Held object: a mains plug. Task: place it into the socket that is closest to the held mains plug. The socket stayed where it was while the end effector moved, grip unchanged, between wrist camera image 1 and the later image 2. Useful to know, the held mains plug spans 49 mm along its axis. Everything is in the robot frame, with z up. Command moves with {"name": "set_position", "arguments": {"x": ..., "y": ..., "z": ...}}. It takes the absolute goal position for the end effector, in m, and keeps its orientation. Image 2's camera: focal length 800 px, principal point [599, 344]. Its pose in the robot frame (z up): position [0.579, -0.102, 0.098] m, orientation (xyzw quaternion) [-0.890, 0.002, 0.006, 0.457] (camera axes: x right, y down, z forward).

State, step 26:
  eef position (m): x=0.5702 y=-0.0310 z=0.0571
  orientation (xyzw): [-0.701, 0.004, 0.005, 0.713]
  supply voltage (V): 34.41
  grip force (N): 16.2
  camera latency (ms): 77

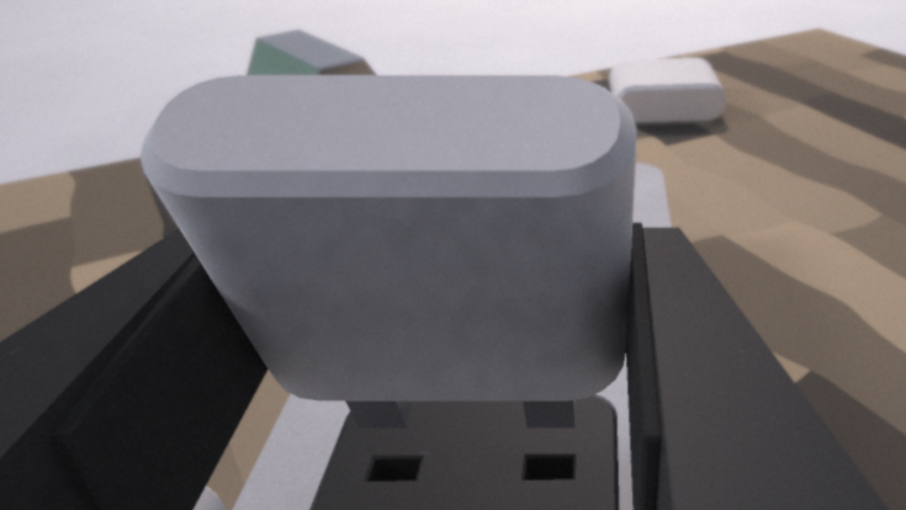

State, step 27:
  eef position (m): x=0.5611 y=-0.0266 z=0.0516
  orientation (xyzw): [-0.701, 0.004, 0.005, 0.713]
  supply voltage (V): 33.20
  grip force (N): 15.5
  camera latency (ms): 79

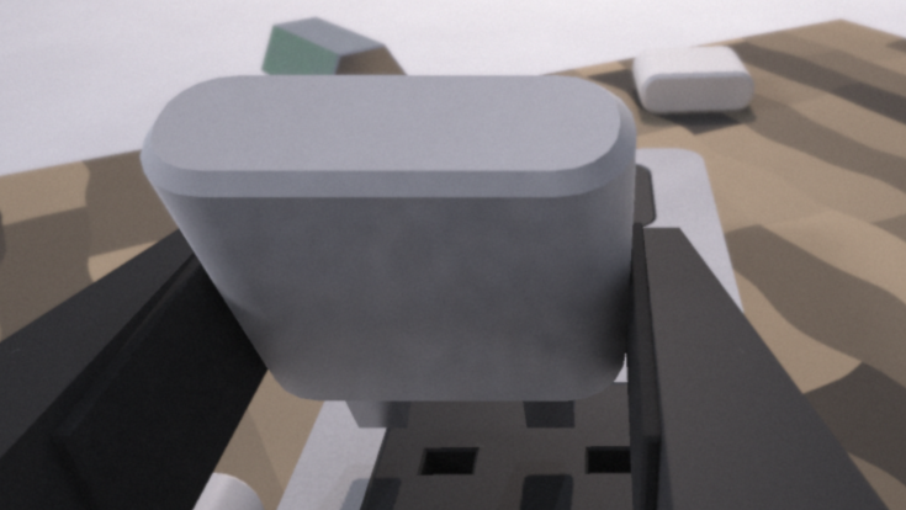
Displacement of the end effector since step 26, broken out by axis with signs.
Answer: x=-0.0091 y=0.0044 z=-0.0055

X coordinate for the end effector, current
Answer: 0.5611
